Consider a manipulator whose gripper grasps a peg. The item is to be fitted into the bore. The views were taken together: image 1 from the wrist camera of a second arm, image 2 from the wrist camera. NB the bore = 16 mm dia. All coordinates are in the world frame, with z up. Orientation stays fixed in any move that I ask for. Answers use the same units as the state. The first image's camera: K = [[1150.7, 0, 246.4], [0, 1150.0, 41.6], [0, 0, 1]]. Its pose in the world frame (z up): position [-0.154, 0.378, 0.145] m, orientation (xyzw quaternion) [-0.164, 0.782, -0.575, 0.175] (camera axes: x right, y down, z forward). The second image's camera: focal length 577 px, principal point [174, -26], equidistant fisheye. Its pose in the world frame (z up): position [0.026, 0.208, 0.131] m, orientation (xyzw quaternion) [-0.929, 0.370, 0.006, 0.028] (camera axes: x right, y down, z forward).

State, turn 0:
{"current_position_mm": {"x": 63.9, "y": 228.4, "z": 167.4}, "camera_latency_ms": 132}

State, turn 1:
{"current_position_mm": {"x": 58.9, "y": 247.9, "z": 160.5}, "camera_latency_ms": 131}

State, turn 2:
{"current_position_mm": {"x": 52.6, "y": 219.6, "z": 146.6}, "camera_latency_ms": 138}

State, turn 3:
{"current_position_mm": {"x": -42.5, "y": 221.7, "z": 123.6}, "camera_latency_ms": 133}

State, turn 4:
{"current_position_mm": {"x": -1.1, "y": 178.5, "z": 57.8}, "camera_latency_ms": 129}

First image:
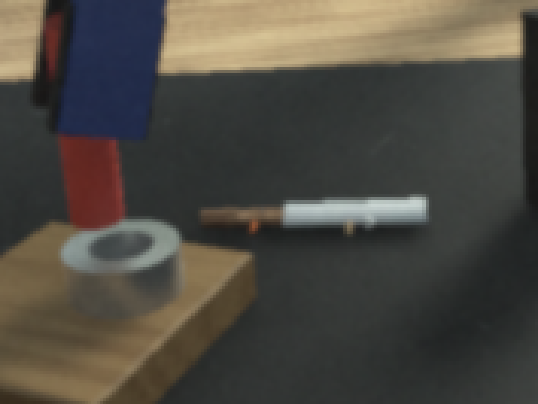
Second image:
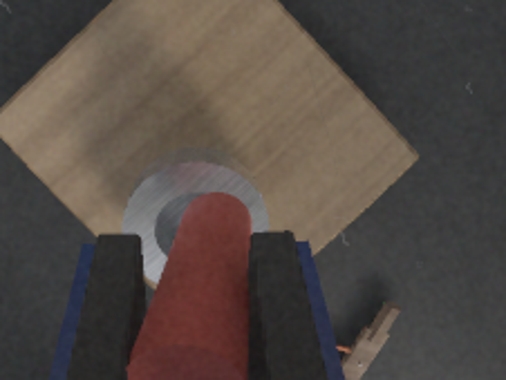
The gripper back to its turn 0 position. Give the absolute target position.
{"x": 63.9, "y": 228.4, "z": 167.4}
